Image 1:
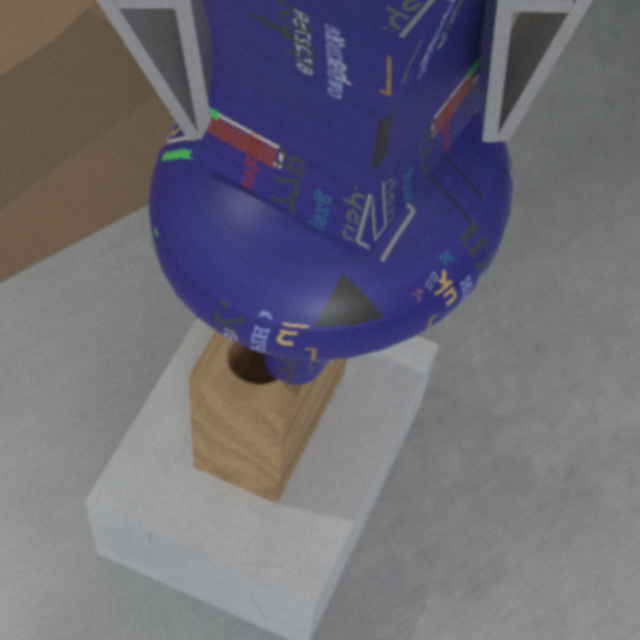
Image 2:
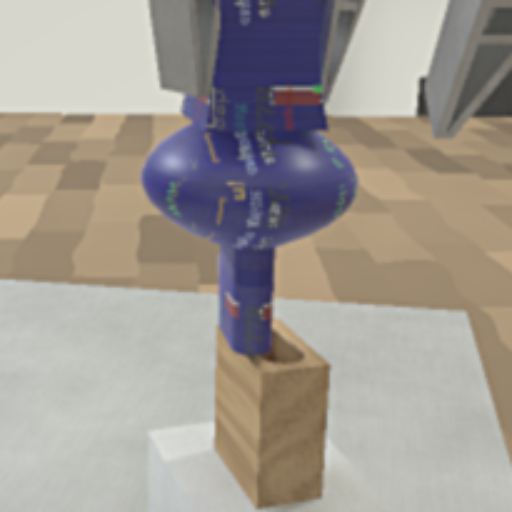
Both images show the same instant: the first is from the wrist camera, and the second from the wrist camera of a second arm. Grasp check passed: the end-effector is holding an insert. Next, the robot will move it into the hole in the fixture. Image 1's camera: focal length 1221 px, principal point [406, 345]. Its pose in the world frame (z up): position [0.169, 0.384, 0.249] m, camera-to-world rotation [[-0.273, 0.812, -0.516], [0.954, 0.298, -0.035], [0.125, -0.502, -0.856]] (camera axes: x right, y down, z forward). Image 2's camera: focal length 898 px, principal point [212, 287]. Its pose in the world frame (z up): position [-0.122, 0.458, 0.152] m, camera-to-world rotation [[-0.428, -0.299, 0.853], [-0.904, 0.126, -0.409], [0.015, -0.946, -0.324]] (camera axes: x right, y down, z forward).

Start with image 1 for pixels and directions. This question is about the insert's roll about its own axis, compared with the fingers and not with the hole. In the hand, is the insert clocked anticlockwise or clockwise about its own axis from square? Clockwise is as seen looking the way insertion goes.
clockwise

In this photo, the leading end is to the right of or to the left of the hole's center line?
right

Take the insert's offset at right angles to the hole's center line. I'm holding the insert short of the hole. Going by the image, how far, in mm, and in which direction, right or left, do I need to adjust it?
7 mm, left

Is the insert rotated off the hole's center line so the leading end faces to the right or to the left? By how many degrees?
0.0°

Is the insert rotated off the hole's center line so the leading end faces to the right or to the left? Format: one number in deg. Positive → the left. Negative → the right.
0.0

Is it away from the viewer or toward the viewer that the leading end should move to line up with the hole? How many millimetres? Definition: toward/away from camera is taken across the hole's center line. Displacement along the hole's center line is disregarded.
away, 2 mm

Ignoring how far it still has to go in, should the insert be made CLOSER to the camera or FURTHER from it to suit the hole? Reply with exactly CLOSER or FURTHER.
FURTHER

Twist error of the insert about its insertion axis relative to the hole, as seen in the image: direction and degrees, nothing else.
clockwise 7.4°
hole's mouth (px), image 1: [278, 323]
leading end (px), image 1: [317, 331]
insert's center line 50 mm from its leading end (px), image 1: [340, 145]
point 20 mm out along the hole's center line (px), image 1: [282, 259]
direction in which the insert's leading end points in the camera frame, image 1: [-0.13, 0.50, 0.86]
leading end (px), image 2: [243, 337]
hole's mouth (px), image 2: [270, 343]
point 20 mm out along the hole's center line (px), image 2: [273, 268]
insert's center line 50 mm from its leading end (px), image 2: [249, 137]
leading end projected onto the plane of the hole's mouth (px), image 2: [243, 347]
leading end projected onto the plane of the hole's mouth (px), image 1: [316, 338]
